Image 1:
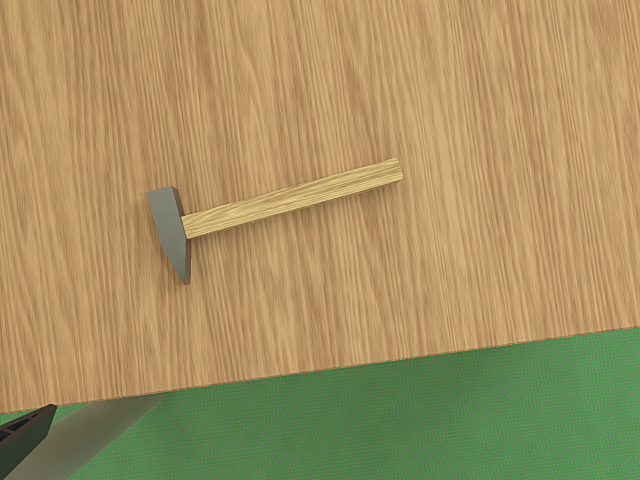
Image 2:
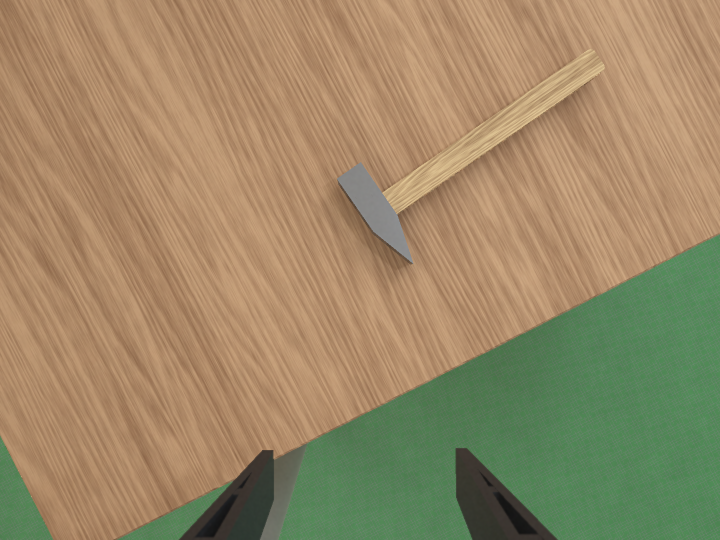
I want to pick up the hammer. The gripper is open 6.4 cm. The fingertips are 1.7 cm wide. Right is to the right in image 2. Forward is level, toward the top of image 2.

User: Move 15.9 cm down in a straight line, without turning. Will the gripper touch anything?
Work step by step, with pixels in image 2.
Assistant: Path of the gripper's tip: (364, 473) to (362, 367)
Height above the table: 20.2 cm to 4.3 cm
Nothing is in the way.
Answer: No
